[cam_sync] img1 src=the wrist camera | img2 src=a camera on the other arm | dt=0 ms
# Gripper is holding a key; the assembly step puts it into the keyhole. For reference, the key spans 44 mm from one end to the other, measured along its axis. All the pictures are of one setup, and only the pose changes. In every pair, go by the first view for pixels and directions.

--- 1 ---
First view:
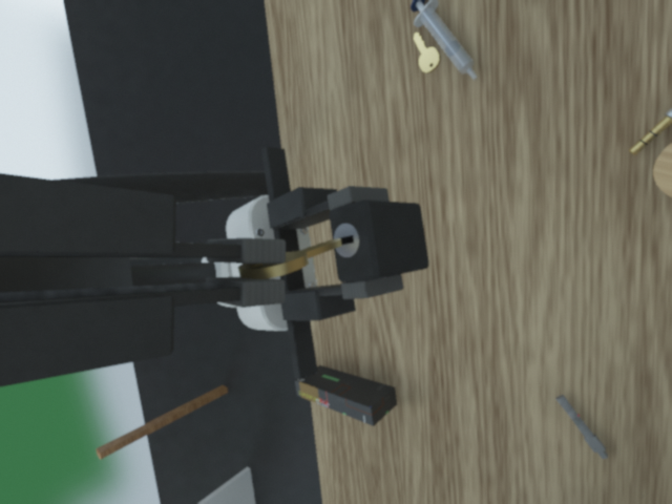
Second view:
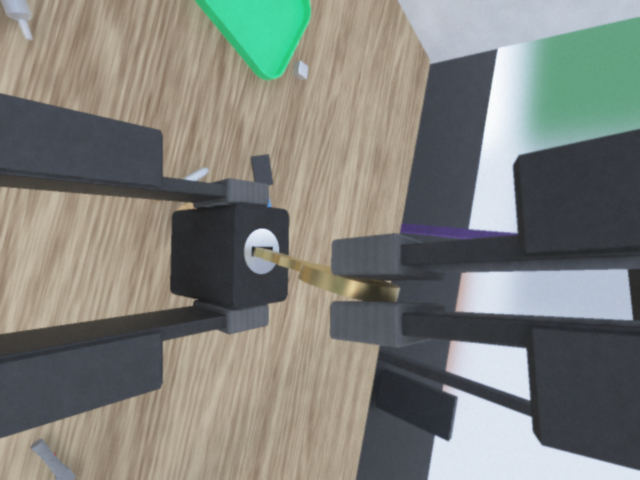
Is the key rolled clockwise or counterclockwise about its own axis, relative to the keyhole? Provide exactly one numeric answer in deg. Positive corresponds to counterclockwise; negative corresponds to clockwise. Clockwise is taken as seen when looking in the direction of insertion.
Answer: -7
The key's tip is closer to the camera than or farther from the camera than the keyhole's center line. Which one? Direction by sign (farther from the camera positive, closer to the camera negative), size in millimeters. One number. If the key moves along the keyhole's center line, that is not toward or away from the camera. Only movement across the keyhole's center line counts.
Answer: 3.0
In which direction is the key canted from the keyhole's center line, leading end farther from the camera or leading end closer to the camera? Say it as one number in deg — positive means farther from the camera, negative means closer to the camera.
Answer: 1
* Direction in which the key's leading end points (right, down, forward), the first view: [0.66, -0.25, 0.71]
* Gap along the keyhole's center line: 1.0 mm

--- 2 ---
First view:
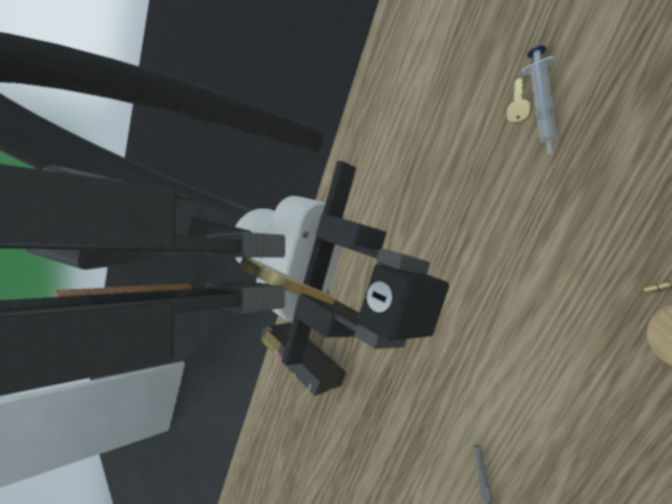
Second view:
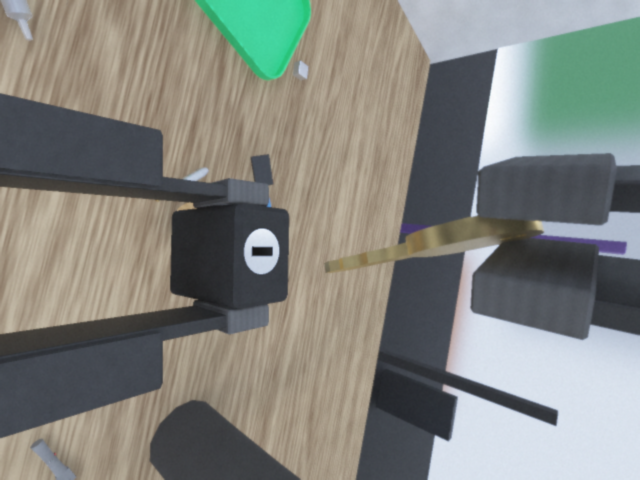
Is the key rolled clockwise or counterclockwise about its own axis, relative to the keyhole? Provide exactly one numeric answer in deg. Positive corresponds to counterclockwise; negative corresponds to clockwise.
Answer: -1
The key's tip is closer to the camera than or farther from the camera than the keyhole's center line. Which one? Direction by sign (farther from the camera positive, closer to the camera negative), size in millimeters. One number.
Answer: 3.8
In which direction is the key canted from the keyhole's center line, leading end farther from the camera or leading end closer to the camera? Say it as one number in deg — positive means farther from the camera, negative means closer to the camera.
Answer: 5
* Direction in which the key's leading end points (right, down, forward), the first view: [0.58, 0.34, 0.74]
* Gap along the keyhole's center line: 27.6 mm

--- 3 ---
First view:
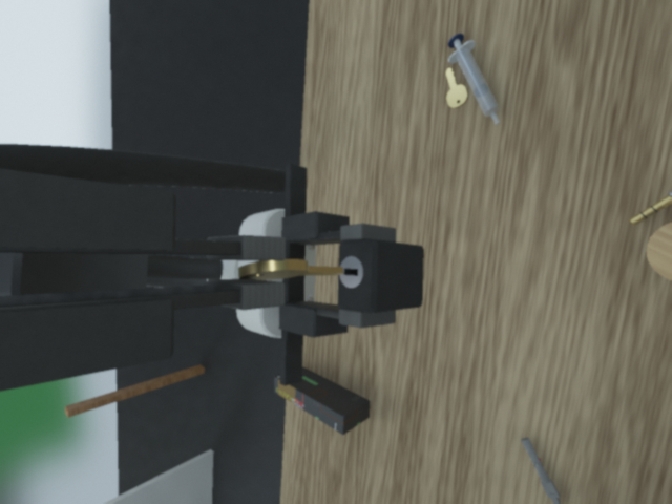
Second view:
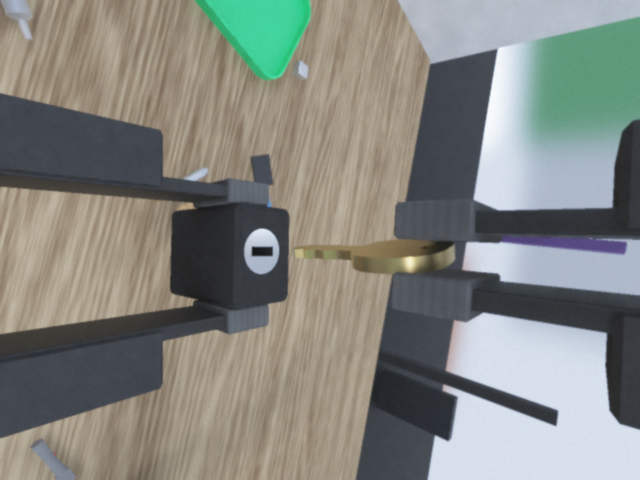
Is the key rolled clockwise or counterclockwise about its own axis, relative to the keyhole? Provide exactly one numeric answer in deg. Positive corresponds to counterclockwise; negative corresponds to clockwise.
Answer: 12
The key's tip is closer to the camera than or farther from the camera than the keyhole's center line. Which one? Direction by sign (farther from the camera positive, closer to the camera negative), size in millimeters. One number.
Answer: -3.7
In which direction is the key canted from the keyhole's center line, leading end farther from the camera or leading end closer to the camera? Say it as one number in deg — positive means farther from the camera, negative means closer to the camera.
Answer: 1
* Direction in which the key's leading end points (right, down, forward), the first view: [0.69, 0.05, 0.73]
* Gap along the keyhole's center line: 10.1 mm

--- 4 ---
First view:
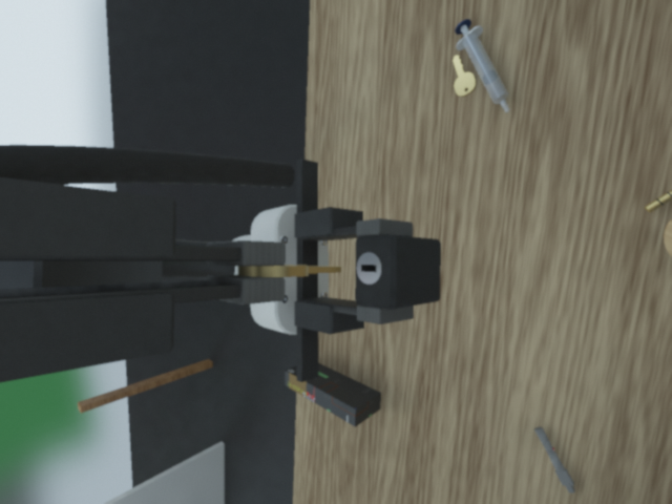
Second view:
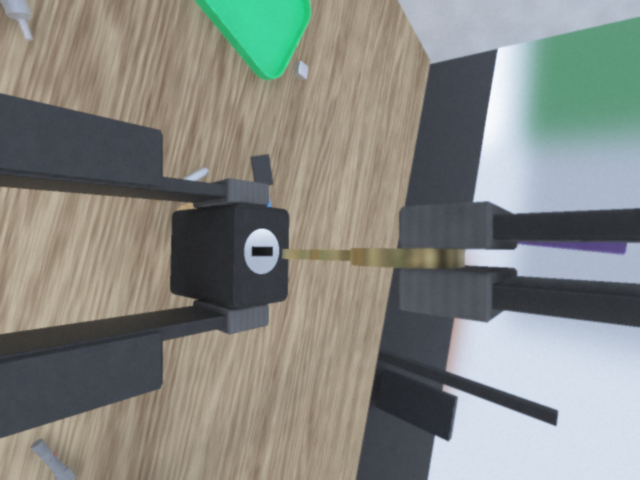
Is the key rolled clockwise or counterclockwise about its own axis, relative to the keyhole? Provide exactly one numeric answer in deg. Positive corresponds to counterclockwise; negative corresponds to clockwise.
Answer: 0
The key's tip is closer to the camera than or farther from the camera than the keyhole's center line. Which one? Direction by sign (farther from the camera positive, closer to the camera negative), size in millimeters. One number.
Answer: 4.3
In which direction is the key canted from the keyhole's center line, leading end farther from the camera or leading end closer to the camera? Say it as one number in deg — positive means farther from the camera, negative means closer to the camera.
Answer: 4
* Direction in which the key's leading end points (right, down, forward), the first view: [0.66, 0.03, 0.75]
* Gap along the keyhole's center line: 14.2 mm
